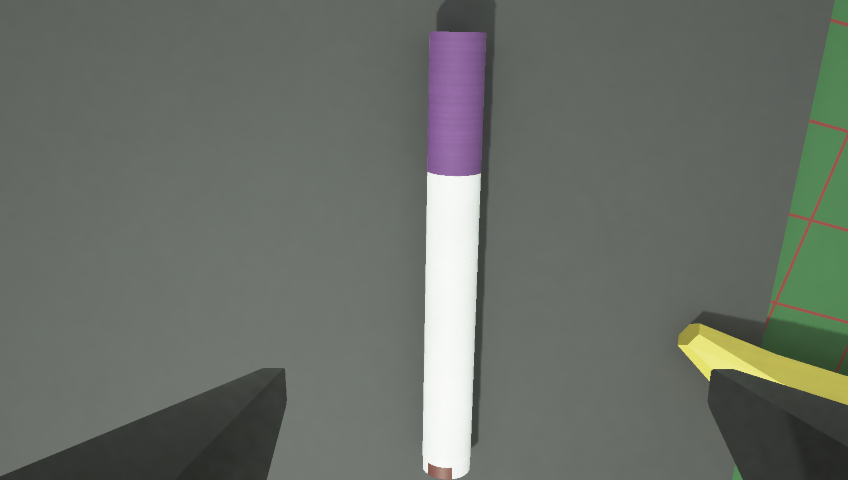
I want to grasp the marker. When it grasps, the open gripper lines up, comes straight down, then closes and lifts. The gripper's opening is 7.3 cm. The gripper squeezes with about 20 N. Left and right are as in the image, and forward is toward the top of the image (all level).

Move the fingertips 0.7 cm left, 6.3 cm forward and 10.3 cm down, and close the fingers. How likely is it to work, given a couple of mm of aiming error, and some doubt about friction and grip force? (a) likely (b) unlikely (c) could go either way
c

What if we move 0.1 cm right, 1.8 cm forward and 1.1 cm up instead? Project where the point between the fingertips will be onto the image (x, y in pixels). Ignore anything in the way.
(510, 309)
